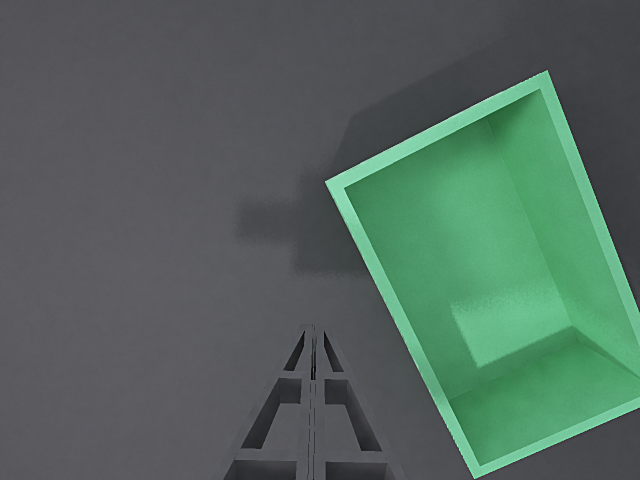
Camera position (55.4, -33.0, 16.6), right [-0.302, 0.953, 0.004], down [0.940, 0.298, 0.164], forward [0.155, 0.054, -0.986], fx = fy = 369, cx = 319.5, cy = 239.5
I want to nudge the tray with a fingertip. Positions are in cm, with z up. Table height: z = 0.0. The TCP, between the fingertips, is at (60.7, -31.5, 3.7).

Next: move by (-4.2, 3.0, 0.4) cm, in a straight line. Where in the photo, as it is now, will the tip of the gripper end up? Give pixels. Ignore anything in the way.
(432, 250)

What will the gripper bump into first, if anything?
The tray

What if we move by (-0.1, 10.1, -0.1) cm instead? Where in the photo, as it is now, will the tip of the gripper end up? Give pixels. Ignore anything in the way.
(564, 399)

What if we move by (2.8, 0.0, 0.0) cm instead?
(292, 396)

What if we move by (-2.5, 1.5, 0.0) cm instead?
(375, 279)

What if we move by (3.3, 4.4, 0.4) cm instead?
(399, 447)

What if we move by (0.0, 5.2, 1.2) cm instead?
(458, 387)
